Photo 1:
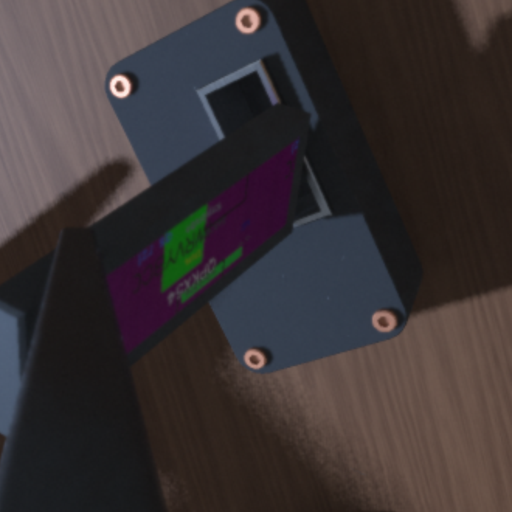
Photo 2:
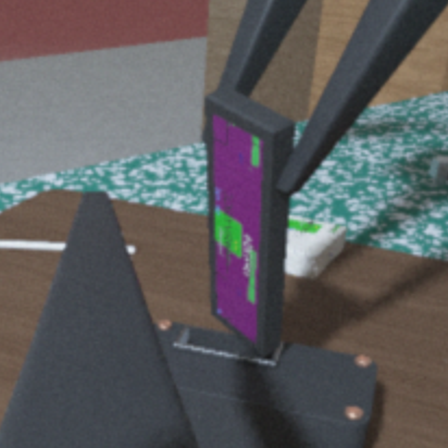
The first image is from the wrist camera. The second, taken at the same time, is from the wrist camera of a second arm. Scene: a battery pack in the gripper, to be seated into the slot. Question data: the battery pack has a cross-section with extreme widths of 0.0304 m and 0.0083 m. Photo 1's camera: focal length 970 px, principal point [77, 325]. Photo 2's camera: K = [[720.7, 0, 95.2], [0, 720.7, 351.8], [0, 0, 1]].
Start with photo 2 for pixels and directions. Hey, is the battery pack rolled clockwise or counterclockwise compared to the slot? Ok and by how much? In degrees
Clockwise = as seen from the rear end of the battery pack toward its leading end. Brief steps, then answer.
Across its leading end, its midline runs from [237, 335] to [250, 327]
Matched to the slot, that would run from [242, 337] to [246, 326]
So it's rolled about 36° clockwise
=> Clockwise, 36°

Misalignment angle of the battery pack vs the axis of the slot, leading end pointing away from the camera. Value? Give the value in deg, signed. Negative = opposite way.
+17

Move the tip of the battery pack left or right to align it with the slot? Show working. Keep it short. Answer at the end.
Leading end at [244, 331], slot at [228, 342]
Gap along the axis ≈ 3.2 mm
Pushed straight in, it lands at [243, 339]
Its miss has a component of 14.8 px right
Scale that way ≈ 2.63 px/mm
Offset = 14.8 / 2.63 = 5.6 mm
=> Left

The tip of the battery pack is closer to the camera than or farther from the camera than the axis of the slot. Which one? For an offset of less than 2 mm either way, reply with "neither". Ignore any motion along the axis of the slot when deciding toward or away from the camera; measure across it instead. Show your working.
Photo 2: leading end at [244, 331], slot at [228, 342]
Photo 1: leading end at [287, 168], slot at [263, 153]
Let g be the gap along the axis, d the offset away from photo 2's camera, and s the offset to the right in photo 2
s ≈ 5.6 mm
In photo 2 it looks 4.8 mm out along the axis: 0.86 g + 0.5 d - 0.01 s = 4.8
In photo 1 it looks -1.2 mm out along the axis: 0.38 g - 0.9 d + 0.2 s = -1.2
Solving: g = 3.3 mm, d = 4.0 mm
=> Farther

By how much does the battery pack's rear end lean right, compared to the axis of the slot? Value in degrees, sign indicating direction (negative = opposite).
-4

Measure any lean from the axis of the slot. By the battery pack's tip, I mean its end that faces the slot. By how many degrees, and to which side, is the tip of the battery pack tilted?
4° to the right
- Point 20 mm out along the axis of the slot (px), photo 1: [238, 179]
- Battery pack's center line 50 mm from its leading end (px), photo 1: [158, 263]
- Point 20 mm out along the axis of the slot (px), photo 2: [232, 296]
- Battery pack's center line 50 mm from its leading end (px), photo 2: [246, 227]
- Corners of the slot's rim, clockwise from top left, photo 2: [188, 326], [278, 342], [271, 360], [178, 342]
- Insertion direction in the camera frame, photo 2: [0.01, 0.85, 0.52]
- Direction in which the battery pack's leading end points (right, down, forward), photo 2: [0.14, 0.68, 0.72]
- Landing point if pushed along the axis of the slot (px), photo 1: [290, 164]

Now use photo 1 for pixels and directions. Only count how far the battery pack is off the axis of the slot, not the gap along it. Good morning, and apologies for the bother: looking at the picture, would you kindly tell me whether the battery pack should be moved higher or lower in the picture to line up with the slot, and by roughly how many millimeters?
Higher, by 1.7 mm

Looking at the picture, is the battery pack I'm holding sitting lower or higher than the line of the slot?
lower
